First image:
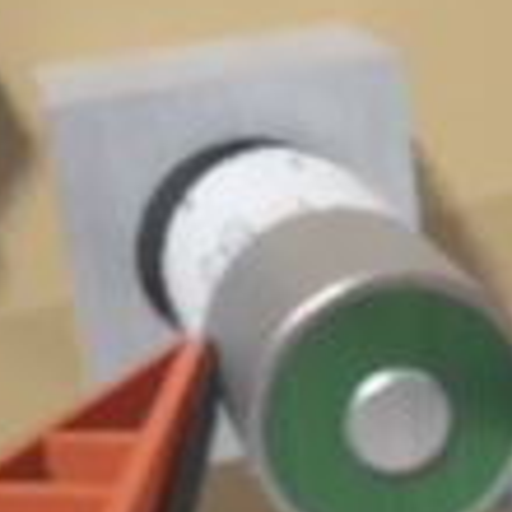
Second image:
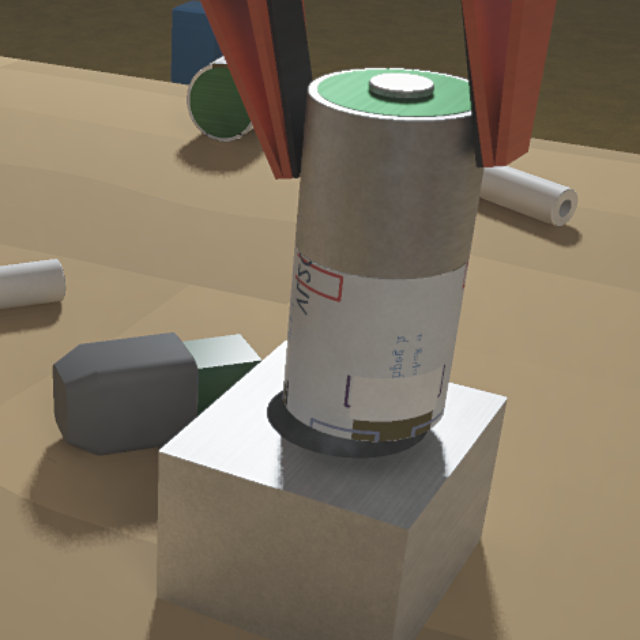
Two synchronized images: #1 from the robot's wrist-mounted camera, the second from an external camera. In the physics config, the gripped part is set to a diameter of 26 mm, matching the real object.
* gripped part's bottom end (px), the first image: [276, 258]
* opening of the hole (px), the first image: [248, 249]
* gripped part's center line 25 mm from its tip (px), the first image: [327, 326]
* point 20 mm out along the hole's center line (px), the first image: [282, 299]
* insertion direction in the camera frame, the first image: [-0.25, -0.25, 0.93]
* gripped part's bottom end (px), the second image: [362, 401]
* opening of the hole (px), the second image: [346, 416]
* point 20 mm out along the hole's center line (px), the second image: [359, 304]
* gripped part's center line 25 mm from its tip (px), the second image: [380, 257]
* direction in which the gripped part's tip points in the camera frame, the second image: [0.00, 0.84, 0.54]
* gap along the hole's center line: 3.7 mm
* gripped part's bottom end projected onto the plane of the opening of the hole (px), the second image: [360, 421]
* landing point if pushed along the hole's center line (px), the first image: [270, 249]

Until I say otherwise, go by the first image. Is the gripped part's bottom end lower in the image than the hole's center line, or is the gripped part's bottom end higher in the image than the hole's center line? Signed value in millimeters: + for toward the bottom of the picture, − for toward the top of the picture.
0.3

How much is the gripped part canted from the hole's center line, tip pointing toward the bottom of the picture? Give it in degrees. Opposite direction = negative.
0

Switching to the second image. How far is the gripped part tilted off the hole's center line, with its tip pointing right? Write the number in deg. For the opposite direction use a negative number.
0
